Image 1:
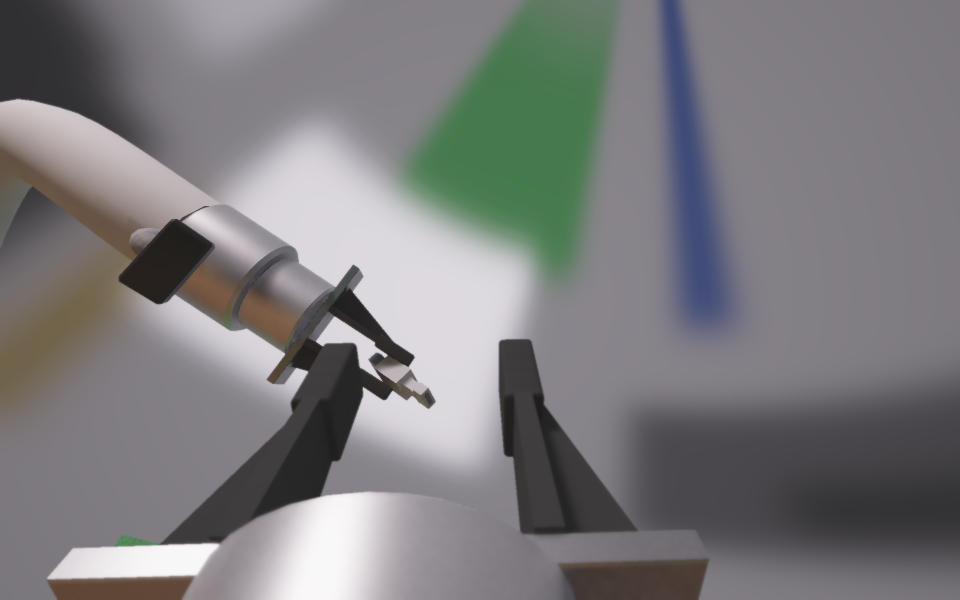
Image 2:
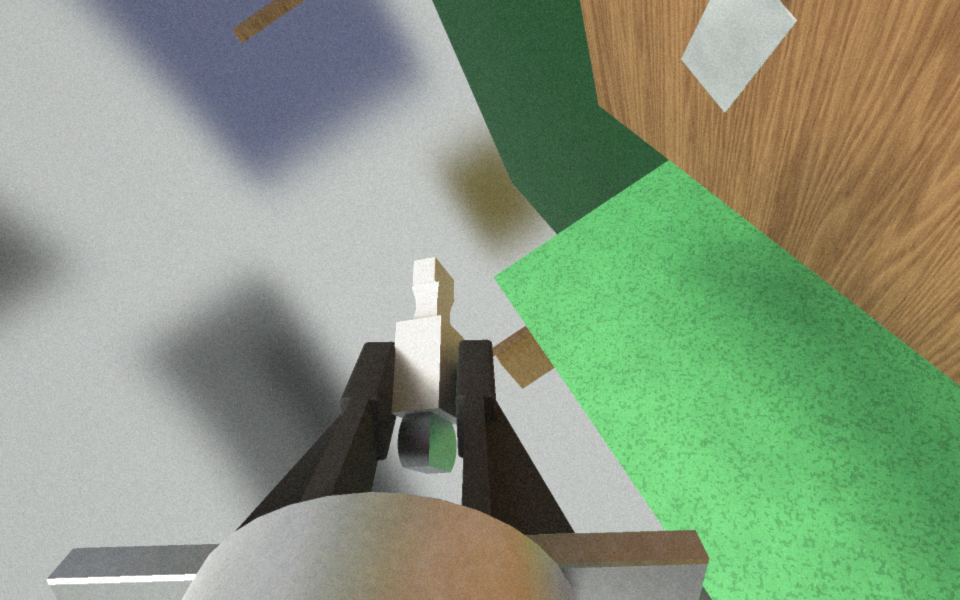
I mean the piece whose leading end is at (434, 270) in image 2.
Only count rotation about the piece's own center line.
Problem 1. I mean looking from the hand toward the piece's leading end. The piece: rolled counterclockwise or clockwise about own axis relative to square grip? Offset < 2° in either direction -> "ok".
counterclockwise

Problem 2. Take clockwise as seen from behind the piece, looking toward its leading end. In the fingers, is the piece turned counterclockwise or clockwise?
counterclockwise
